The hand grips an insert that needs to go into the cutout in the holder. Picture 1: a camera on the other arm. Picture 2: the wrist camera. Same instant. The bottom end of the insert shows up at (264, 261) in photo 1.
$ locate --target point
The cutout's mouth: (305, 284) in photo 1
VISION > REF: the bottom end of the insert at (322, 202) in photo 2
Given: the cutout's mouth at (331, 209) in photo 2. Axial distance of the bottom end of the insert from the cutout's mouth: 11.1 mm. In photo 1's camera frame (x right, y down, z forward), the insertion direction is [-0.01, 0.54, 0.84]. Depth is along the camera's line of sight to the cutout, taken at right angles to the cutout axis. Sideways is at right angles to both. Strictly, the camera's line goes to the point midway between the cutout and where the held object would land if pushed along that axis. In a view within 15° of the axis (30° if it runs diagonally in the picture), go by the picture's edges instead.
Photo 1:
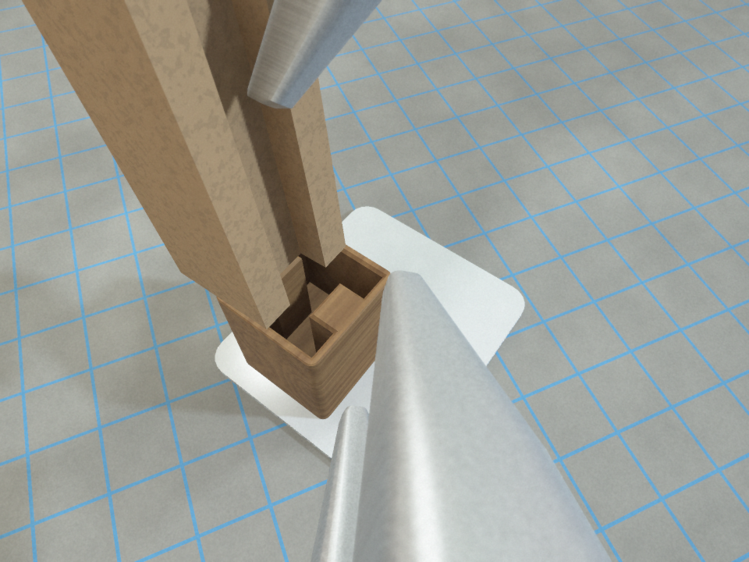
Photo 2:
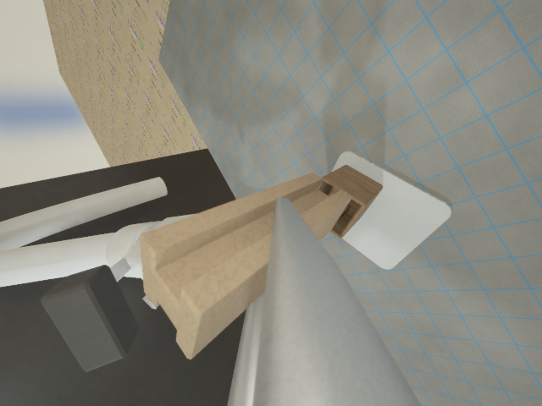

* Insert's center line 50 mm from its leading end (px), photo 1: (204, 98)
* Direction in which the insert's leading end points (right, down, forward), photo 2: [0.62, -0.28, 0.73]

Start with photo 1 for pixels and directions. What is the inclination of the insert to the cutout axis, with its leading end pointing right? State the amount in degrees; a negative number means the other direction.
3

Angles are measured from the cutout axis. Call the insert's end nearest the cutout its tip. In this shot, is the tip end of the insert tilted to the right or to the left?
It's tilted to the right.
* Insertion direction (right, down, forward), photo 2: [0.66, -0.35, 0.67]
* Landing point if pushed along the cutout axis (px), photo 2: (329, 196)
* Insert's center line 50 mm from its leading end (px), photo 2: (279, 228)

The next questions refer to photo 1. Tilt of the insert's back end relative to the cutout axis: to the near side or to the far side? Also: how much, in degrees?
Far side, 4°
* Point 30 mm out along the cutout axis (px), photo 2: (309, 225)

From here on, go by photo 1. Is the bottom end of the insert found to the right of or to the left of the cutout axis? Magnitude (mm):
Left, 9.1 mm

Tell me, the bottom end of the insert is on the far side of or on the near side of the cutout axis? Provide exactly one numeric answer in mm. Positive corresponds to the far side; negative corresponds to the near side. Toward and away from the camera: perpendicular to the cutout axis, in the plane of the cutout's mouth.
3.0

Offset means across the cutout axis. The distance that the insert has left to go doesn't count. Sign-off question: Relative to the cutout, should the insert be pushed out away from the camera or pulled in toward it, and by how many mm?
In toward the camera, 3.0 mm
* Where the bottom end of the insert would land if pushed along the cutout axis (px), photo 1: (271, 283)
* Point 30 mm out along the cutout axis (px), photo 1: (291, 216)

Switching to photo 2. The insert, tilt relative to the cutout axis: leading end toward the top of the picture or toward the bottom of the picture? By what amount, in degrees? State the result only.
Down, 1°

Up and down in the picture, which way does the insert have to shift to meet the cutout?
Down

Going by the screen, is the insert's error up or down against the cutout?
The error is up on the screen.
